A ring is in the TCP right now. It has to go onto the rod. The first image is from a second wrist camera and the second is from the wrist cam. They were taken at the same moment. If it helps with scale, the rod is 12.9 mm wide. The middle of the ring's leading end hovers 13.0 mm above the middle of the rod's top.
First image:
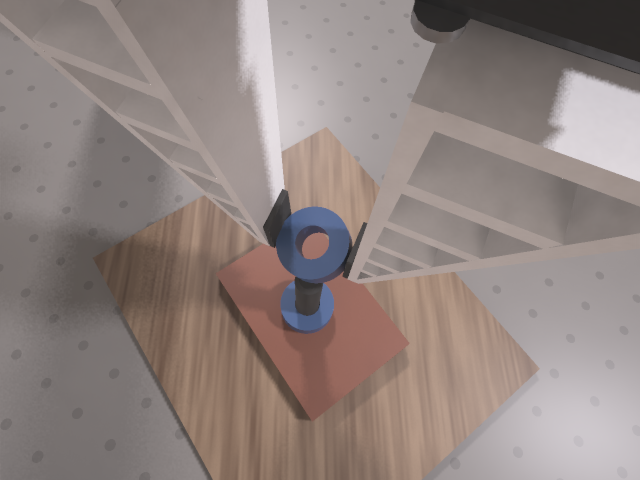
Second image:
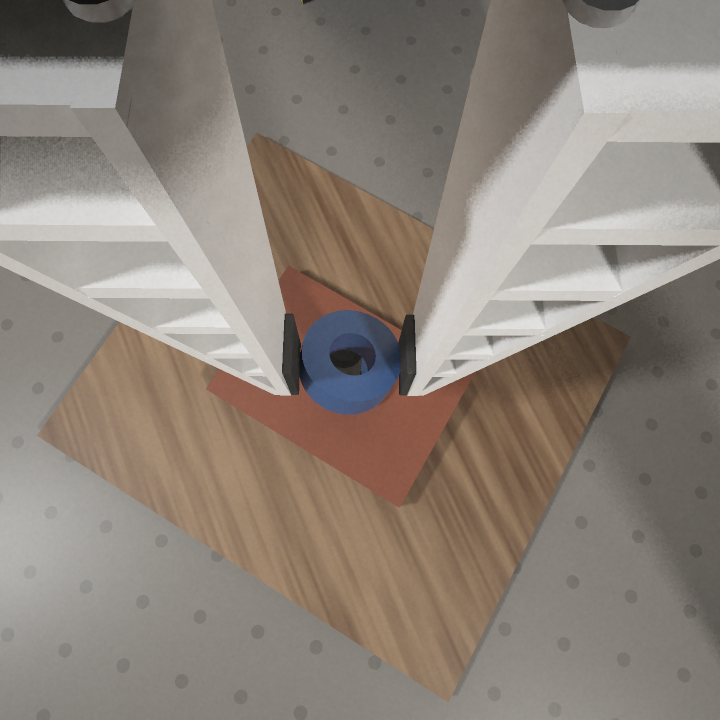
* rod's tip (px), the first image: (309, 279)
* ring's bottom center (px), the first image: (317, 248)
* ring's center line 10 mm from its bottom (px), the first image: (312, 242)
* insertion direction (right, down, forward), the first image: [-0.05, 0.39, 0.92]
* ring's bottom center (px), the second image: (346, 369)
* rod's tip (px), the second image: (344, 348)
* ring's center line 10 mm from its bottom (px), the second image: (352, 355)
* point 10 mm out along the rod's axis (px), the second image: (343, 340)
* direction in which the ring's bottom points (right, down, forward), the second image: [-0.19, 0.43, 0.88]
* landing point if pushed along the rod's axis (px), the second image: (346, 377)
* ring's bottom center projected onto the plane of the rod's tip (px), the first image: (316, 259)
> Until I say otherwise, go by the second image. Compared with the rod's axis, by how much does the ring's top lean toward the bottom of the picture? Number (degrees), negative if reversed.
-13.2
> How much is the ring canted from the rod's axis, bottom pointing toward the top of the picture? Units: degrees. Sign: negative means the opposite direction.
-13.2
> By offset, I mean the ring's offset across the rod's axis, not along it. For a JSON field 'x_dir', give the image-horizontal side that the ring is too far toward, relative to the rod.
right
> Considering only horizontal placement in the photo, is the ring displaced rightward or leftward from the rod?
It's displaced rightward.
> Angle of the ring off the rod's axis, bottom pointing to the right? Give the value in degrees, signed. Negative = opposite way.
-10.2
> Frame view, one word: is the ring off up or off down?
down
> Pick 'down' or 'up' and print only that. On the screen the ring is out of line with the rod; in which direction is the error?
down
